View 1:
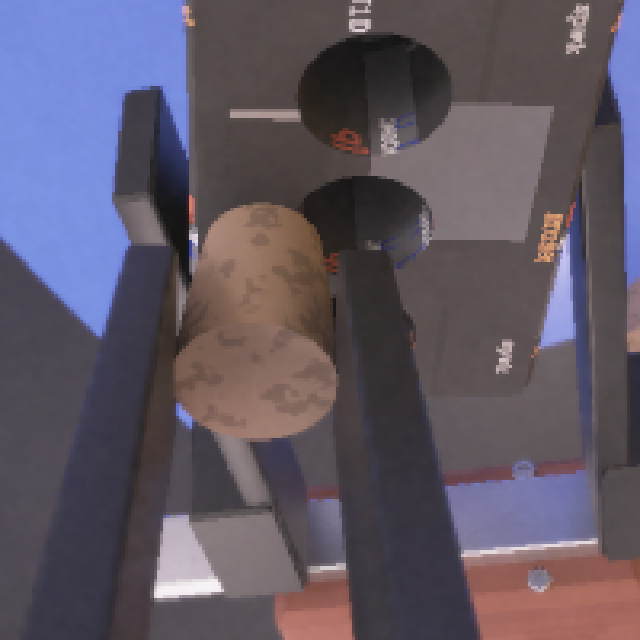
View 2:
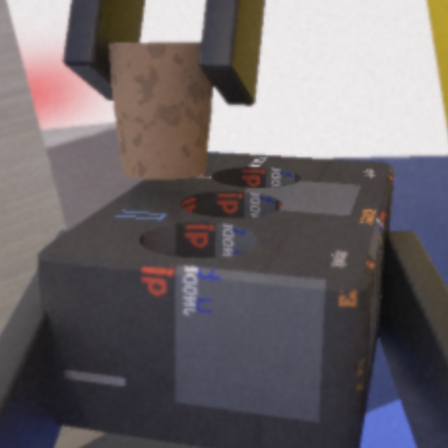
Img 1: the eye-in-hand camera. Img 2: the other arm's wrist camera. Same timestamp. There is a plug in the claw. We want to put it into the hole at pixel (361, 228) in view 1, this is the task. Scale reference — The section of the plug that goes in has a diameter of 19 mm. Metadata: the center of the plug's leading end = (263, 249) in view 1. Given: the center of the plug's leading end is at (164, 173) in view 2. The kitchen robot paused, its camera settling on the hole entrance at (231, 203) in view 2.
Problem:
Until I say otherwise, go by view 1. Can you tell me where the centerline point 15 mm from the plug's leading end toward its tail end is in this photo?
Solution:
(258, 326)
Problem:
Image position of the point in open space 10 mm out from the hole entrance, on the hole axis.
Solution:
(365, 281)
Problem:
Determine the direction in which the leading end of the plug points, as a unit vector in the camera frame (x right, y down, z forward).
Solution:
[0.04, -0.63, 0.77]
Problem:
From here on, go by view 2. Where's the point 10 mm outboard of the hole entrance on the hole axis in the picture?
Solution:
(232, 152)
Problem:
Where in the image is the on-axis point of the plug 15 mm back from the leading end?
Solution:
(163, 96)
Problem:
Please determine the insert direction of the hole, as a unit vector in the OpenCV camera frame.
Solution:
[-0.01, 0.97, 0.26]
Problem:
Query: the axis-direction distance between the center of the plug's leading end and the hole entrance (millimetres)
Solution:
4.9 mm
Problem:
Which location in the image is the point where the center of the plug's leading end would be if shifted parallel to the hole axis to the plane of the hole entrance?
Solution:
(164, 197)
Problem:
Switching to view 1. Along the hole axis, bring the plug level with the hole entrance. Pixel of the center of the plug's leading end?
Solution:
(263, 224)
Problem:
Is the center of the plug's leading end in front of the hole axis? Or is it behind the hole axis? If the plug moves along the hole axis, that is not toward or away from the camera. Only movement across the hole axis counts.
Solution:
In front
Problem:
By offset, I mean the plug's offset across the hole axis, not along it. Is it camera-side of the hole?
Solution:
Yes.
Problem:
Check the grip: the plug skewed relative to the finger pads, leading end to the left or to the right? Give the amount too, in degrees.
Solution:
Right, 2 degrees
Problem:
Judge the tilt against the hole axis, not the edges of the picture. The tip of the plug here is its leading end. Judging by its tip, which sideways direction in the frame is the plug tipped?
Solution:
Right
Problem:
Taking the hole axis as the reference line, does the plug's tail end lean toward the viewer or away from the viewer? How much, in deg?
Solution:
Toward, 5 degrees
